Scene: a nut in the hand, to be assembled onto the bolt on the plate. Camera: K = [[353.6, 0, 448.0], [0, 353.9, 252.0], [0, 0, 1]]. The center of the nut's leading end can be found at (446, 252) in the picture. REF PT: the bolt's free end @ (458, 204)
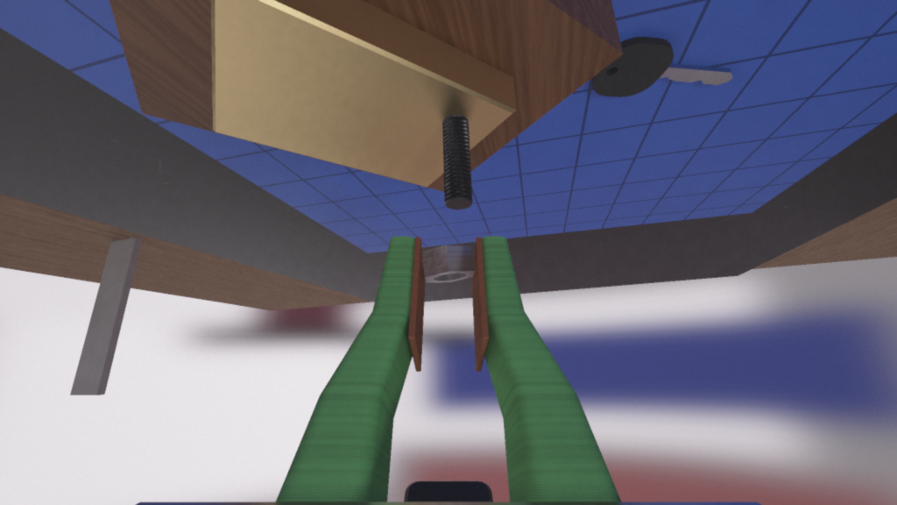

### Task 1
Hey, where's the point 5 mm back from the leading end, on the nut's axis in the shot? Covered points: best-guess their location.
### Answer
(449, 270)
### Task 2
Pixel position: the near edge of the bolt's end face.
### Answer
(458, 198)
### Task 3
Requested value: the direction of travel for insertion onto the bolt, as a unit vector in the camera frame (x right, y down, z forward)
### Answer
[-0.03, -0.95, 0.30]
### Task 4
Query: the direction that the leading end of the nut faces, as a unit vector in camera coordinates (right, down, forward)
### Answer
[-0.13, -0.96, 0.26]
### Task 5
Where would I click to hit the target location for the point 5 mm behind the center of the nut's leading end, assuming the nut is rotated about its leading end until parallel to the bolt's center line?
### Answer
(447, 270)
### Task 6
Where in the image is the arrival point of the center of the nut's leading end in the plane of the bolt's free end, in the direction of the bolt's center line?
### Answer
(445, 206)
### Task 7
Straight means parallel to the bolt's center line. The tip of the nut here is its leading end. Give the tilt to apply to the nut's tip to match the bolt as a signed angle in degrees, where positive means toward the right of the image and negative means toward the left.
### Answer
+5.8°
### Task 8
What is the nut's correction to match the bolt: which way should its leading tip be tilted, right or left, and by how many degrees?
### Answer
Right, 5.8 degrees
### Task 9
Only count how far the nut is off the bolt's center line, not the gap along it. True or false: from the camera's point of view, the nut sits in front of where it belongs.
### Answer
False
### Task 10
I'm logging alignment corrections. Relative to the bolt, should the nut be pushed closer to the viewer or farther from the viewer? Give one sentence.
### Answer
It should be pushed closer to the viewer.
